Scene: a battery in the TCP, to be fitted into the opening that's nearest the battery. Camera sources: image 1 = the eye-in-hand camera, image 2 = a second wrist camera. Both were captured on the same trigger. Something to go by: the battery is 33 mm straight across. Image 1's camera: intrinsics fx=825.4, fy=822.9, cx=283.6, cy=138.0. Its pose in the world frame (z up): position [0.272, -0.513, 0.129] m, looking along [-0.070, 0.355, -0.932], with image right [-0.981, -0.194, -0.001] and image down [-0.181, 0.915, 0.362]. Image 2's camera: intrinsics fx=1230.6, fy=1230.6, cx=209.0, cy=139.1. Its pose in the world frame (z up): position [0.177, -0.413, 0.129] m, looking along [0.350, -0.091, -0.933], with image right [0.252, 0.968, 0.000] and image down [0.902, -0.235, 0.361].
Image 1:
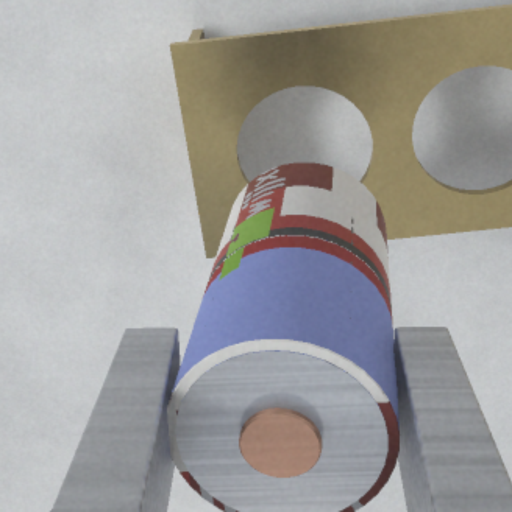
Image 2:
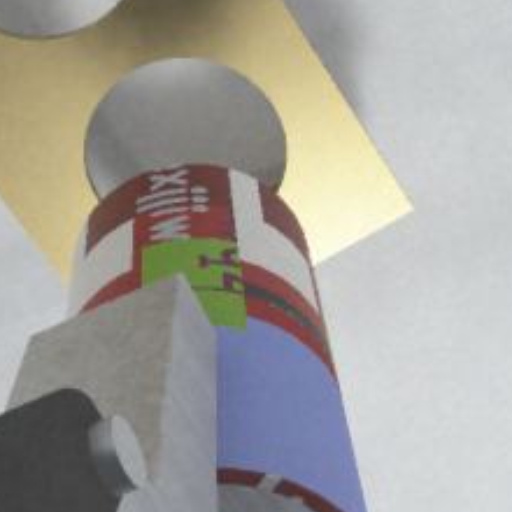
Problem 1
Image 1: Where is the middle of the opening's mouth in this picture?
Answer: (304, 151)
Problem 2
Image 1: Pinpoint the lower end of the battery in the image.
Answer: (306, 234)
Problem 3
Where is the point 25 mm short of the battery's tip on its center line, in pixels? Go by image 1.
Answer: (298, 299)
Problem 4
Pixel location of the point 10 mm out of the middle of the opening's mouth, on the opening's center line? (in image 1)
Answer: (305, 166)
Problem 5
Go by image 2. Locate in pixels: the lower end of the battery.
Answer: (191, 268)
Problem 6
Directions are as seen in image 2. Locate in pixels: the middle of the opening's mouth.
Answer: (185, 155)
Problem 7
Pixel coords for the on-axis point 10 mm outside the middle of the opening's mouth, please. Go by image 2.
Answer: (184, 178)
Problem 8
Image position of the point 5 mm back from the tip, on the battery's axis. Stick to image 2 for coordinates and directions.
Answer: (192, 288)
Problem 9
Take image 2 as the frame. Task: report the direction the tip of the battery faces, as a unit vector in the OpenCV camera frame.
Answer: [-0.04, -0.43, 0.90]
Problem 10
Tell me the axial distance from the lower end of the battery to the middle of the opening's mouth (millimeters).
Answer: 42.4
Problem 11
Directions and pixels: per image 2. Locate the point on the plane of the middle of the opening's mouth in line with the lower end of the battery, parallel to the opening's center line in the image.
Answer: (195, 154)
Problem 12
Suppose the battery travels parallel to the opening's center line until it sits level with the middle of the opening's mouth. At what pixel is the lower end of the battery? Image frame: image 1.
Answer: (302, 156)
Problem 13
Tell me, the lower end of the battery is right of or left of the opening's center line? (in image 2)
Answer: Right
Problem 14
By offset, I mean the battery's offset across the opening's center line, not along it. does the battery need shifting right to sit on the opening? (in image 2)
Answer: no
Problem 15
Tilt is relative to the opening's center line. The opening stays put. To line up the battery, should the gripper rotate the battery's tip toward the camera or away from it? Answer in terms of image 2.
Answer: Rotate the tip 4° away from the camera.
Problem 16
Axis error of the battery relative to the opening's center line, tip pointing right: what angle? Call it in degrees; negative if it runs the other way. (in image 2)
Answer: -2
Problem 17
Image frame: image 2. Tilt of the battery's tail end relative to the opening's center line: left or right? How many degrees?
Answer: 2 degrees right
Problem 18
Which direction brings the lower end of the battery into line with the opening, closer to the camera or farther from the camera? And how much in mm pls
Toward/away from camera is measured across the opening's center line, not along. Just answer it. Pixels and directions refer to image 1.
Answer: 1.5 mm closer
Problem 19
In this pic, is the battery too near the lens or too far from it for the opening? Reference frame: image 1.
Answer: Too far
